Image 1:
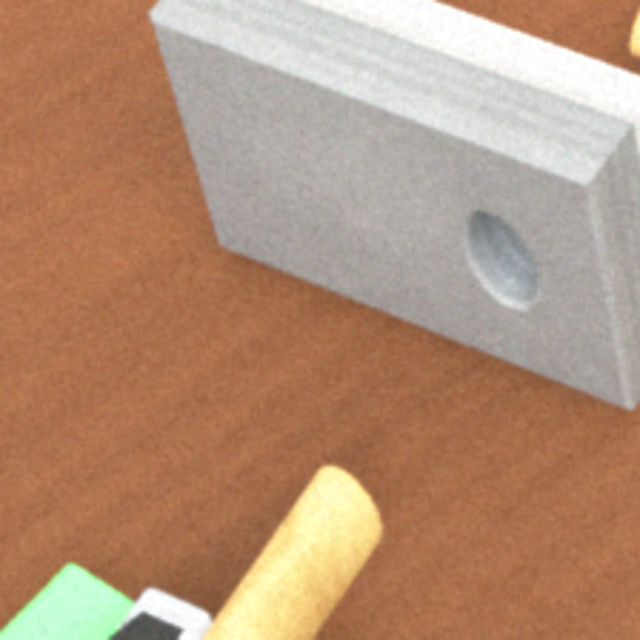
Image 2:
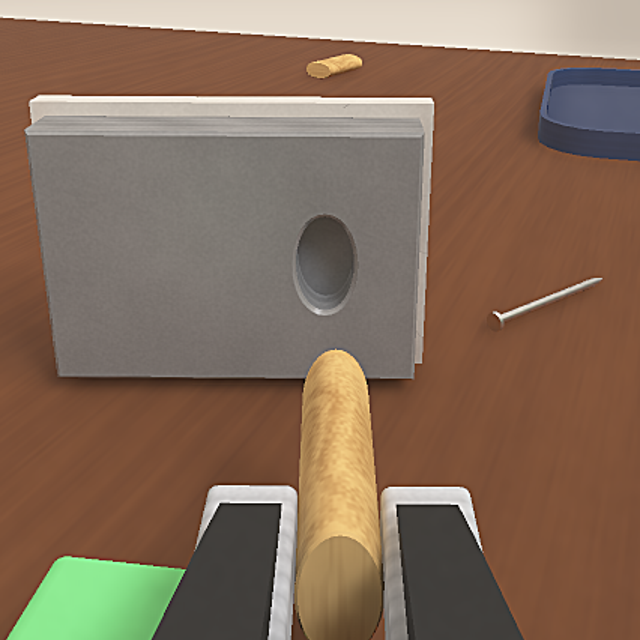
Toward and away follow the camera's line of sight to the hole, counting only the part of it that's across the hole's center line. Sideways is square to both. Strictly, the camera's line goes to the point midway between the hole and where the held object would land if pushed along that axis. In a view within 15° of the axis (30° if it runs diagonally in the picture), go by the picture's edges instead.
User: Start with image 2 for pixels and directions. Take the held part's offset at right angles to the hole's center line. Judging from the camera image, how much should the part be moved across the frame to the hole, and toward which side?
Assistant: 2.5 mm toward the left
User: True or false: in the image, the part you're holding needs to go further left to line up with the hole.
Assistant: True
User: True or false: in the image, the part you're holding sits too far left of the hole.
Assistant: False
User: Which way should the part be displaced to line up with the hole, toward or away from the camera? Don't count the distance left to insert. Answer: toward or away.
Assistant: toward
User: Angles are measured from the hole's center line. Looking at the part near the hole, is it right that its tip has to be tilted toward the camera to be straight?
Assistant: No
